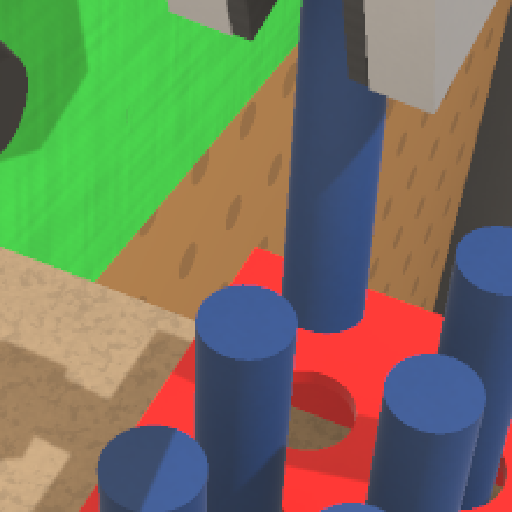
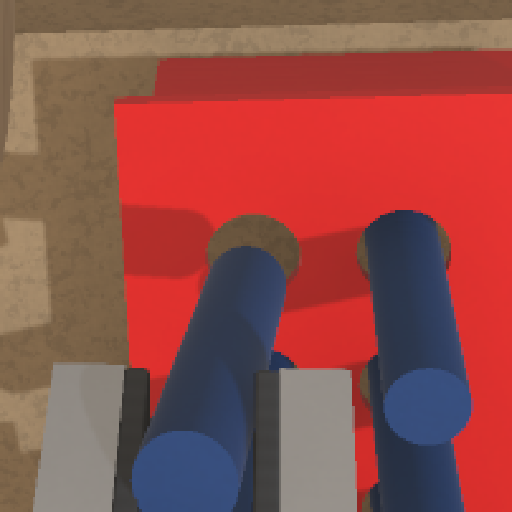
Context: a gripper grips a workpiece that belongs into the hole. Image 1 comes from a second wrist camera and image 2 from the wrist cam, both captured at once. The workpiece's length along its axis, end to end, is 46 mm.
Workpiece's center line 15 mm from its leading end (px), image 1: (334, 169)
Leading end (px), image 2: (246, 285)
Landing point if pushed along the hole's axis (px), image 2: (248, 230)
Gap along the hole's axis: 11.5 mm
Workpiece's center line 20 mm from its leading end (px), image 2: (224, 356)
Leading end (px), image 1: (322, 308)
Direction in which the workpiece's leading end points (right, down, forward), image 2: [0.11, -0.10, 0.99]
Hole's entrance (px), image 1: (306, 409)
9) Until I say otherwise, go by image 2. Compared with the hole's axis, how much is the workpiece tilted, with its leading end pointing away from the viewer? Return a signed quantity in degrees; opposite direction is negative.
+11
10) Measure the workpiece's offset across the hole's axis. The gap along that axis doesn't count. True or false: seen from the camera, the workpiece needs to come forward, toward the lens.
False
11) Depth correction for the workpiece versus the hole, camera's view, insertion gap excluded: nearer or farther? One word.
farther
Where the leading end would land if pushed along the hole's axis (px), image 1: (314, 386)
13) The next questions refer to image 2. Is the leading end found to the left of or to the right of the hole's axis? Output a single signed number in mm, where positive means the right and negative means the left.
-0.6
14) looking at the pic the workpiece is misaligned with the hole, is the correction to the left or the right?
to the right
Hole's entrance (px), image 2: (253, 256)
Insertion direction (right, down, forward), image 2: [0.02, -0.29, 0.96]
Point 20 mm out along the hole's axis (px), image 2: (252, 358)
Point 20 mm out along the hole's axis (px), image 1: (320, 268)
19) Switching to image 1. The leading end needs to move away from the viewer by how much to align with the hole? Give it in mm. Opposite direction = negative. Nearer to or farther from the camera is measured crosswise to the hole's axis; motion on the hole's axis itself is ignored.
-3.0
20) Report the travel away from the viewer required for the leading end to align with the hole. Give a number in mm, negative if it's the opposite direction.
-3.0
